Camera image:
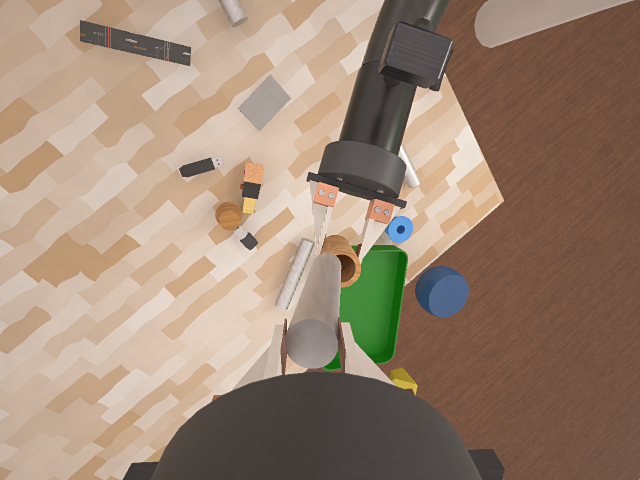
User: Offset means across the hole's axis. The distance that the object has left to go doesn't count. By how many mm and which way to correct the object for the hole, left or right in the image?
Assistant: 9.7 mm right
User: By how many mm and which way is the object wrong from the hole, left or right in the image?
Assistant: 9.7 mm left
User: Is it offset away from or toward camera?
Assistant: Toward
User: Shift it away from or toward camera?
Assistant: Away
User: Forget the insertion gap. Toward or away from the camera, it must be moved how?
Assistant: Away from the camera
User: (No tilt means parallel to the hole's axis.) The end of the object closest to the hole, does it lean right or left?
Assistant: It leans right.
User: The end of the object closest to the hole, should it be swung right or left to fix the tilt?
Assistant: It should be swung left.
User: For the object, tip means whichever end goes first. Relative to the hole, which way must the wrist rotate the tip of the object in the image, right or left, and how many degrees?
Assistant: Left, 6 degrees
